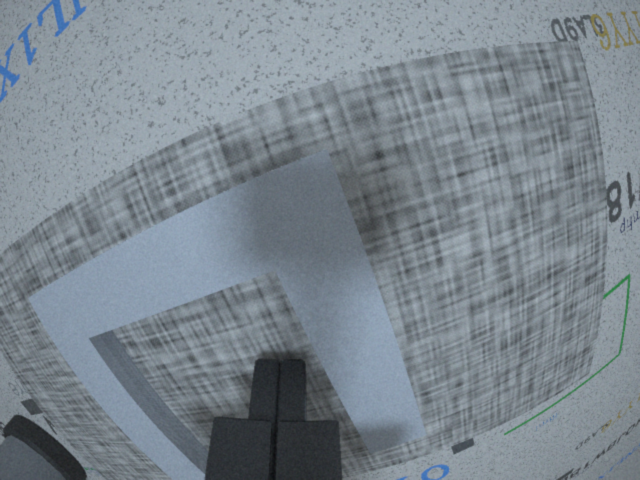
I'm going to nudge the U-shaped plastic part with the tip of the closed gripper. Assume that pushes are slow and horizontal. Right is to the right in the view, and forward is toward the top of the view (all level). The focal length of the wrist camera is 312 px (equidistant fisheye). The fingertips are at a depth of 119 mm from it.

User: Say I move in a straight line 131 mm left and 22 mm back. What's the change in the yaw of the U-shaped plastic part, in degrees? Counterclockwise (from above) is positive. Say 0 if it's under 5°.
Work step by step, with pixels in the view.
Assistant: The push goes from [281, 367] to [60, 370].
In the view, it goes mostly left.
The center of mass is at [201, 353]. Projected to the push's height, it's at [203, 349].
The push's line passes below the center of mass.
Pushing left, below the center of mass, turns it clockwise.
Answer: -14

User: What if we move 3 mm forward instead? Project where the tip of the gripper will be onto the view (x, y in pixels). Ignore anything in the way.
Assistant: [281, 362]

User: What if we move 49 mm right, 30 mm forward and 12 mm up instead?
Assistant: [418, 315]
